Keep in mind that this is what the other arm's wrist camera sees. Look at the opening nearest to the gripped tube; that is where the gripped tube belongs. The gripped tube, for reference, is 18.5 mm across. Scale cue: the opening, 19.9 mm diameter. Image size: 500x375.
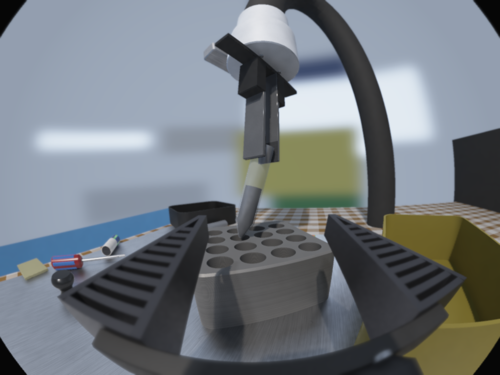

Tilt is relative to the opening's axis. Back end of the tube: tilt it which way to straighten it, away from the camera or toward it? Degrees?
Away from the camera, 4°
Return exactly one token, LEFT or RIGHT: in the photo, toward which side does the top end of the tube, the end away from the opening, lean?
RIGHT
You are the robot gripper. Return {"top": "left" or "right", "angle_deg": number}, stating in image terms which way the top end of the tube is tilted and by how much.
{"top": "right", "angle_deg": 17}
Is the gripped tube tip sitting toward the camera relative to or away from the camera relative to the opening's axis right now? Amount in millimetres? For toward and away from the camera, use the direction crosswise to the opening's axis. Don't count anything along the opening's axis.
Unclear from this view: probably between 11.0 mm toward and 3.0 mm away. I'd look again from closer, or from another side.
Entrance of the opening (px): (239, 237)
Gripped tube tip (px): (240, 237)
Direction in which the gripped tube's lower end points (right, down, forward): [-0.25, 0.96, 0.10]
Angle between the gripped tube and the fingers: 17°
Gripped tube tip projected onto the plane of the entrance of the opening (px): (240, 237)
